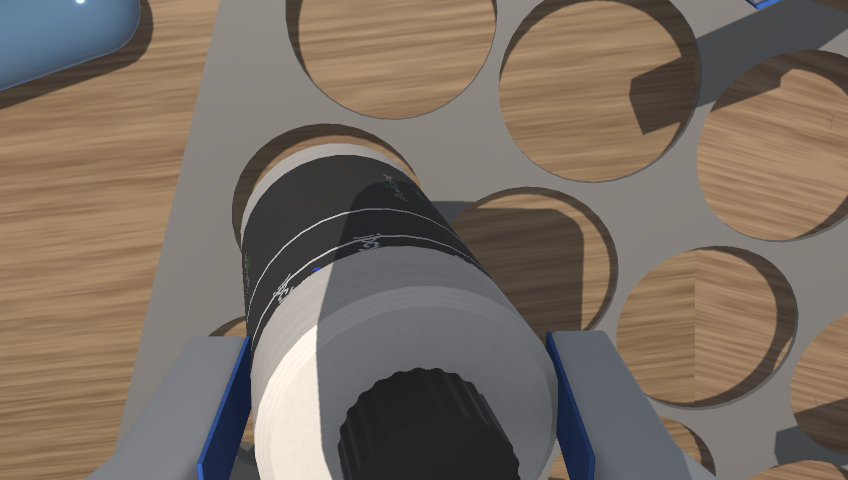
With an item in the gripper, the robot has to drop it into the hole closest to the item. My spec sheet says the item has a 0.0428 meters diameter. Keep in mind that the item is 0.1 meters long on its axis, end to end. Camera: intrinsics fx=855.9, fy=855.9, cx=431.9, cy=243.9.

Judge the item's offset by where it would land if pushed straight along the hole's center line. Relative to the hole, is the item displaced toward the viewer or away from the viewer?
Toward the viewer
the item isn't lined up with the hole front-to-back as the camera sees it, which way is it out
forward, toward the camera
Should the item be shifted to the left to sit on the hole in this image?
Yes
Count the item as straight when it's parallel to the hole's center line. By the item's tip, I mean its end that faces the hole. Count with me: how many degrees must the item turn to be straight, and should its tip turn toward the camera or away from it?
4 degrees, toward the camera.
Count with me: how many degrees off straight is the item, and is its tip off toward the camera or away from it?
4 degrees, away from the camera.
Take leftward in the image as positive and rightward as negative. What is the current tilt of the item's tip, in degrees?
11°
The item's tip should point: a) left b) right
b
